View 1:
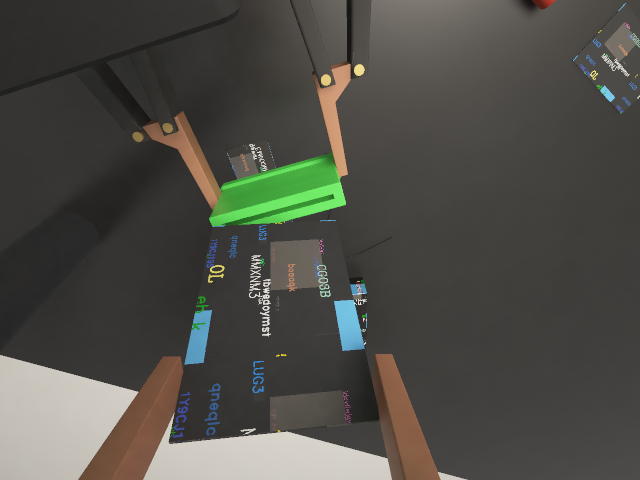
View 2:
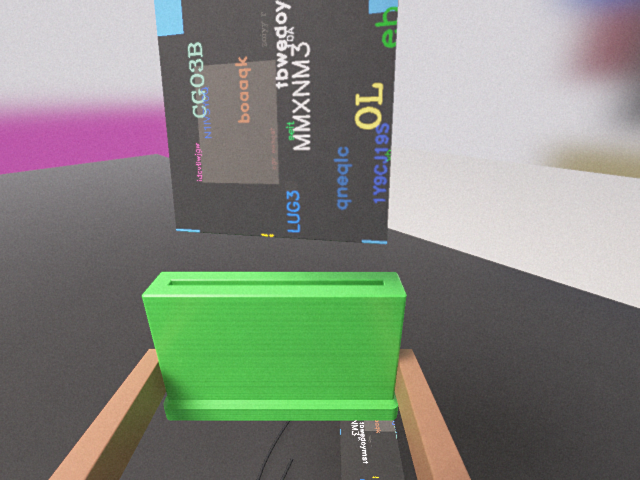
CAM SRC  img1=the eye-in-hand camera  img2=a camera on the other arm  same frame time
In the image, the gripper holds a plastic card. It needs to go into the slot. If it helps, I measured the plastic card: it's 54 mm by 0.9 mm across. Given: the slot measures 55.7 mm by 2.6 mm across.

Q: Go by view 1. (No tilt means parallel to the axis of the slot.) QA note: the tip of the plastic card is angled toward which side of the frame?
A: Left
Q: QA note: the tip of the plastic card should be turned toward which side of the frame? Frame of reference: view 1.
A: Right
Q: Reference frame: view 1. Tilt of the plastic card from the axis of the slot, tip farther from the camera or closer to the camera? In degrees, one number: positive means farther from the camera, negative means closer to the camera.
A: -10
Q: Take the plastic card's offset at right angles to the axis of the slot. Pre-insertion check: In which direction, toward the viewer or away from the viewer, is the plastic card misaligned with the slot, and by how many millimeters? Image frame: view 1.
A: Toward the viewer, 0.8 mm
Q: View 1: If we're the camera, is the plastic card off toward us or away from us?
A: toward us
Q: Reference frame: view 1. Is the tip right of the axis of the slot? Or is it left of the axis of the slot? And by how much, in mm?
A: left, 0.4 mm
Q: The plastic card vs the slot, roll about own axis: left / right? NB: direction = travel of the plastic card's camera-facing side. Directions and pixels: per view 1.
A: right
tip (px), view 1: (275, 223)
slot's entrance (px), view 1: (277, 211)
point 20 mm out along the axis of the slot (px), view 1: (275, 232)
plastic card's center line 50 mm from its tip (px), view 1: (276, 316)
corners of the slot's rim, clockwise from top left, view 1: (221, 224), (333, 194), (334, 199), (223, 229)
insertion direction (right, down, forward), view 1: [-0.06, -0.51, 0.86]
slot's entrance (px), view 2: (276, 282)
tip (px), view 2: (273, 236)
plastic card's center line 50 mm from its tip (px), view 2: (266, 2)
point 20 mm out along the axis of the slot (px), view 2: (272, 209)
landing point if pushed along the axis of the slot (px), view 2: (276, 284)
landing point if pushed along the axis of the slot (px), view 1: (276, 210)
